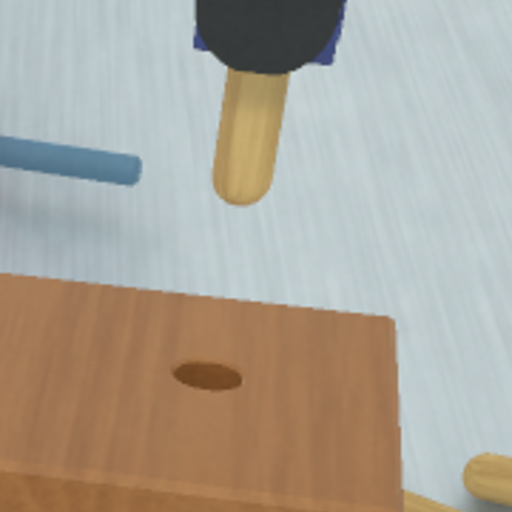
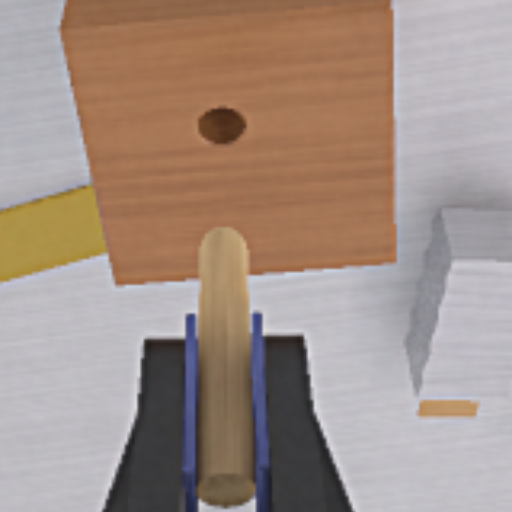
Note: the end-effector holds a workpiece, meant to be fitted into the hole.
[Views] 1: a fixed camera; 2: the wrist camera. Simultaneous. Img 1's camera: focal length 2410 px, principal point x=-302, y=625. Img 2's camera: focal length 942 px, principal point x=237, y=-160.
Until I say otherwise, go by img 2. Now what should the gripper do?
It's lined up and straight, so push it straight in.
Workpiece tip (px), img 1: x=237, y=203
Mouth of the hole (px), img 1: x=208, y=373
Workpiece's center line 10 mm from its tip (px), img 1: x=251, y=116
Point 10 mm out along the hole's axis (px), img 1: x=220, y=293
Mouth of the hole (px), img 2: x=221, y=127
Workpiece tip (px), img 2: x=223, y=233
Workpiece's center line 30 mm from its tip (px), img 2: x=225, y=452
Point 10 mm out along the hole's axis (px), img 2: x=222, y=175
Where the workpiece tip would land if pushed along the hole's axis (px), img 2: x=221, y=126
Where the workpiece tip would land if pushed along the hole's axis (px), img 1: x=211, y=374
